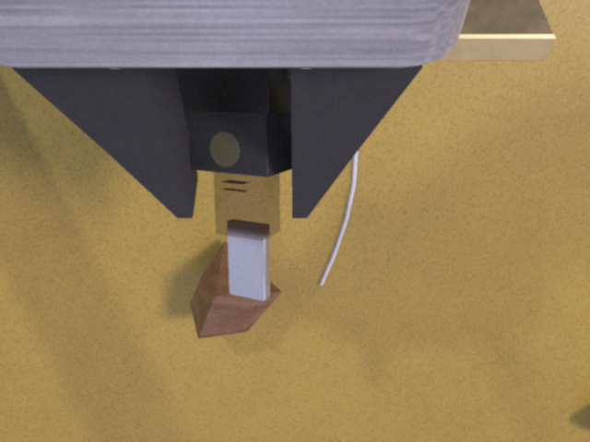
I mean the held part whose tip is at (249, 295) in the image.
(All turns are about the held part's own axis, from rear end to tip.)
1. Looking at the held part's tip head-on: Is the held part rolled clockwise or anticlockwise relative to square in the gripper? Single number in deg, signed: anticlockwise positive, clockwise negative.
26.2
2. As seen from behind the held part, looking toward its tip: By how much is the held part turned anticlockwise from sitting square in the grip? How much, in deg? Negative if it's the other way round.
-26.2
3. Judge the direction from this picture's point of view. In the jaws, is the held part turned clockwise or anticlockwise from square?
Clockwise
